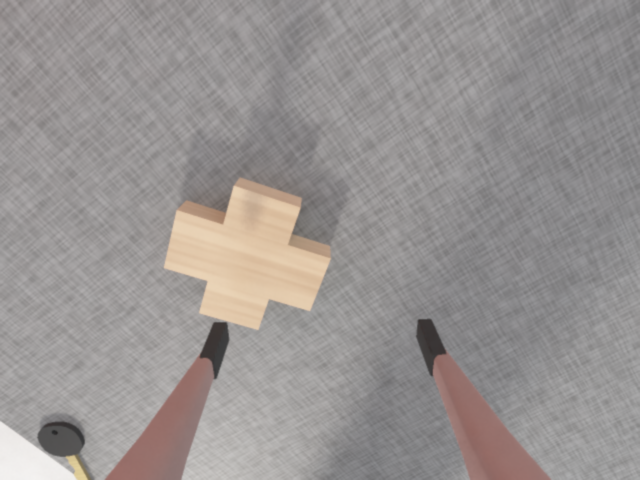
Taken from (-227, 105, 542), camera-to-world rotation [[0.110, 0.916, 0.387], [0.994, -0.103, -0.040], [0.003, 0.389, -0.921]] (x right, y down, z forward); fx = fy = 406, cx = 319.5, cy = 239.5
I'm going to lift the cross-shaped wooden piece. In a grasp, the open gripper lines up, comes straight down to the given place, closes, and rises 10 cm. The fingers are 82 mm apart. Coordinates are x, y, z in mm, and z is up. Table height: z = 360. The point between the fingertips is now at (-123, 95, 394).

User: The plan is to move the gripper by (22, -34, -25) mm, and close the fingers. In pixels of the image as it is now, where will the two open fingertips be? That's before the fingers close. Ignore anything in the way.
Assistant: (182, 342) and (340, 340)

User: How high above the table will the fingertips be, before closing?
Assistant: 9 mm

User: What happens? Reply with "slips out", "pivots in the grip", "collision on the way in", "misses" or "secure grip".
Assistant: misses
